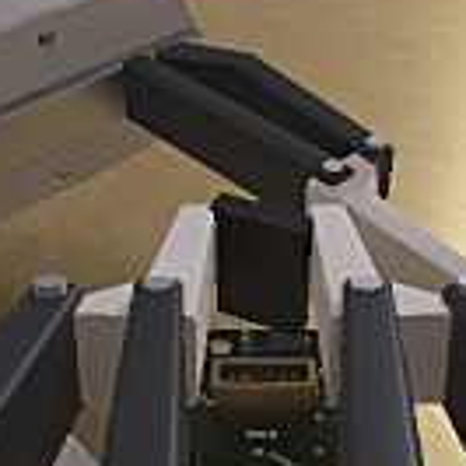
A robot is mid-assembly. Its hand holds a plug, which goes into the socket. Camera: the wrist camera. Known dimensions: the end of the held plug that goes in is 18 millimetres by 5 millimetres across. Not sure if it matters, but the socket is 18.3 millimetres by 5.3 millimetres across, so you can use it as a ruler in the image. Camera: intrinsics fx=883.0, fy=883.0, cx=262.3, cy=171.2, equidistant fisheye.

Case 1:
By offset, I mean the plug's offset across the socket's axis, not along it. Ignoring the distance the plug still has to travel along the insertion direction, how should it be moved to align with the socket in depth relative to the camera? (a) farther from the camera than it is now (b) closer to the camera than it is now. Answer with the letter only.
b

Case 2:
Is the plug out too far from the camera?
Yes

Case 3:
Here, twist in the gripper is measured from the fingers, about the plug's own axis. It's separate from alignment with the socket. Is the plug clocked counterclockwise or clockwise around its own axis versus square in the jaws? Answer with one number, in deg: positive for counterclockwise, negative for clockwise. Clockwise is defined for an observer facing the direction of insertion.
-26

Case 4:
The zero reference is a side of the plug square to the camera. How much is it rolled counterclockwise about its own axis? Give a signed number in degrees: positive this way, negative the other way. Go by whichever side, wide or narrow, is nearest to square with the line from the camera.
-25

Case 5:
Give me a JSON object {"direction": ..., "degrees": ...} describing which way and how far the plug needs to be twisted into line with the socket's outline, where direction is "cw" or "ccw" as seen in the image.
{"direction": "ccw", "degrees": 26}

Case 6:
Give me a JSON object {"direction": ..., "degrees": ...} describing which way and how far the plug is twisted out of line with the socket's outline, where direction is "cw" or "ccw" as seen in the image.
{"direction": "cw", "degrees": 26}

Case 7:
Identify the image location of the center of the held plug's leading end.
(262, 317)

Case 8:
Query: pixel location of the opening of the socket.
(263, 371)

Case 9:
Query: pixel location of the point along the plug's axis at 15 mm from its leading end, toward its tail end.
(262, 258)

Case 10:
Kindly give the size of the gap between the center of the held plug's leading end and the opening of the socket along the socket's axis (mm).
10.8

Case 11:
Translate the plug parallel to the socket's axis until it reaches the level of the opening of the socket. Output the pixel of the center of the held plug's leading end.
(262, 356)
